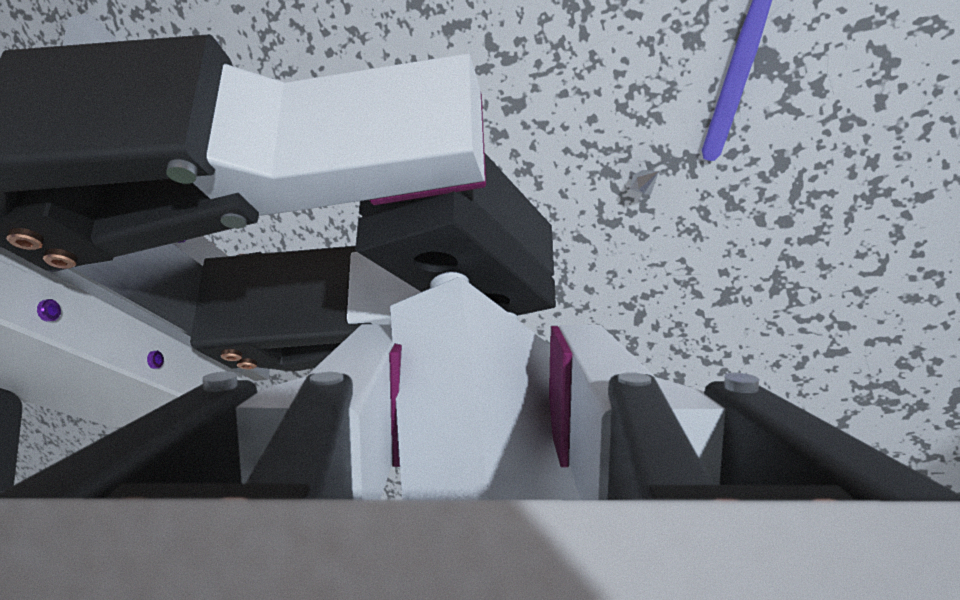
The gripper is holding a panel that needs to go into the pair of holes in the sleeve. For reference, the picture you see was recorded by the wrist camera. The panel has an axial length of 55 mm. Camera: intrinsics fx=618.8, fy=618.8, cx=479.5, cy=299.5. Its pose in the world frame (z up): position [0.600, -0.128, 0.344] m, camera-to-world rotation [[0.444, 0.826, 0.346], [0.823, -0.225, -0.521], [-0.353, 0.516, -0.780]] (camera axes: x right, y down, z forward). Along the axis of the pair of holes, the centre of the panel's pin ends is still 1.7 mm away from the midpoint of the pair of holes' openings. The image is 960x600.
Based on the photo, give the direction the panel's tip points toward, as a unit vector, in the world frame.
[-0.60, -0.16, -0.78]
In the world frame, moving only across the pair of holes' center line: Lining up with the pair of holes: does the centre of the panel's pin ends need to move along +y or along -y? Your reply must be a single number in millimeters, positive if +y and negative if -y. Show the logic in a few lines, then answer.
Move right ≈ -2.6 mm, along [0.46, 0.81, -0.36]
Move farther from the camera ≈ -5.9 mm, along [0.64, -0.58, -0.50]
y: -2.6 × 0.81 + -5.9 × -0.58 = 1.3 mm
=> 1.3
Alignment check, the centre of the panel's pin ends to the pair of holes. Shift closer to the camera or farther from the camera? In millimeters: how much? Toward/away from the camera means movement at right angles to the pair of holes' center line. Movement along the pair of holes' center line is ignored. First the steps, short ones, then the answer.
Tip at (476, 301), pair of holes at (465, 283)
Gap along the axis ≈ 1.7 mm
Pushed straight in, it lands at (476, 294)
Its miss has a component of 11.1 px farther from the camera
Scale that way ≈ 1.87 px/mm
Offset = 11.1 / 1.87 = 5.9 mm
=> 5.9 mm closer
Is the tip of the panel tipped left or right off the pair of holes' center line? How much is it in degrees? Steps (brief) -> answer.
Tip at (476, 301)
30 mm back along its center line: (494, 429)
If it were straight, that would be at (476, 434)
The difference has a component of 18.5 px right
At about 4.89 px/mm, that's 18.5 / 4.89 = 3.8 mm
Its rear end leans asin(3.8 / 30) = 7° that way, so its tip points left
=> 7° left
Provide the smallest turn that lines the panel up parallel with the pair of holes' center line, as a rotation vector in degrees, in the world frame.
[7, 1, -6]
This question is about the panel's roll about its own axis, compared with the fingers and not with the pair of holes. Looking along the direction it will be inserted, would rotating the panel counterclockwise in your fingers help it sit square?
No
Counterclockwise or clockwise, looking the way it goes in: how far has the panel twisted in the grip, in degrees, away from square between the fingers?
counterclockwise, 30 degrees
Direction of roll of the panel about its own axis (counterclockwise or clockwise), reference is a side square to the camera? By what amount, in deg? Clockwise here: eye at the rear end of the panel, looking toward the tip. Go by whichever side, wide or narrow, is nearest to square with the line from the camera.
27° counterclockwise
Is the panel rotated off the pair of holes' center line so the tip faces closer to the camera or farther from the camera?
farther
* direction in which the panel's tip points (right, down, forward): [-0.12, -0.86, 0.49]
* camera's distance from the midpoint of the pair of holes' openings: 13.5 cm
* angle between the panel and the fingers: 50°
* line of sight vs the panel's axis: 61°
